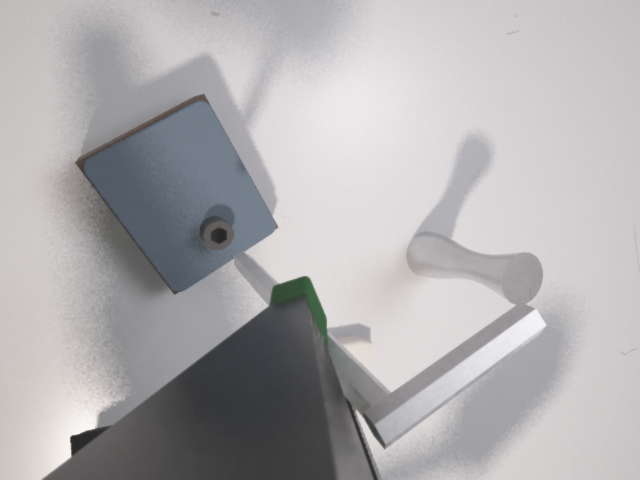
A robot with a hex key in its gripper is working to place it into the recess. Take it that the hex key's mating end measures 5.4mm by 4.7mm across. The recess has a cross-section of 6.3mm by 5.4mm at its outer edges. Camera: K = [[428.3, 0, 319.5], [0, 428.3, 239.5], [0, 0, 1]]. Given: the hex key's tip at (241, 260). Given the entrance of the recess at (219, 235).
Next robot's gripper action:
Twist the hex key 6 degrees counterclockwise, as seen from its back end. Then guide it straight in.
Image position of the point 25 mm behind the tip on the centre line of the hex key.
(269, 290)
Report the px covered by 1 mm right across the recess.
2.9
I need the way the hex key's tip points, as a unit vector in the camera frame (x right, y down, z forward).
[-0.42, -0.24, 0.87]
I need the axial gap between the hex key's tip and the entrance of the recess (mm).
29.0
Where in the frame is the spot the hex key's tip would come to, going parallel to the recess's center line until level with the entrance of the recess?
(219, 235)
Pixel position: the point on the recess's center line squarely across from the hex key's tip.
(241, 260)
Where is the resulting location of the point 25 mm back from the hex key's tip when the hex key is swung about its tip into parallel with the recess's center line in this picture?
(270, 291)
